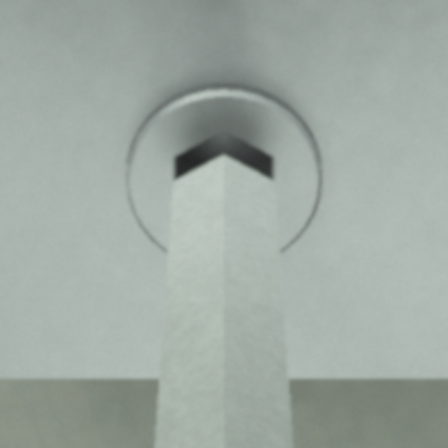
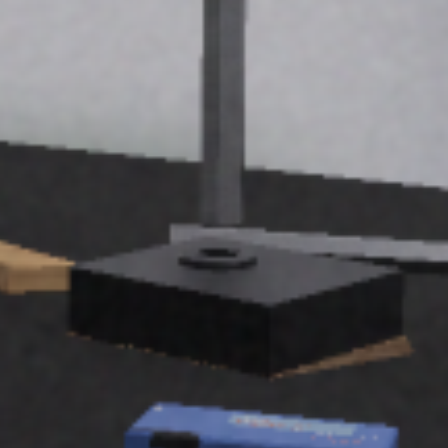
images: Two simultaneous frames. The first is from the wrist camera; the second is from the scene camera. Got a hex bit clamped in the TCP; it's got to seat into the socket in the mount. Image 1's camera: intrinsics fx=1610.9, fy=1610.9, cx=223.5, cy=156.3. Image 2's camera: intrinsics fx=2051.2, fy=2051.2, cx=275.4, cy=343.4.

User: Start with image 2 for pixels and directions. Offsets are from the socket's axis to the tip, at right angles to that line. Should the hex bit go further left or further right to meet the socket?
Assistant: left
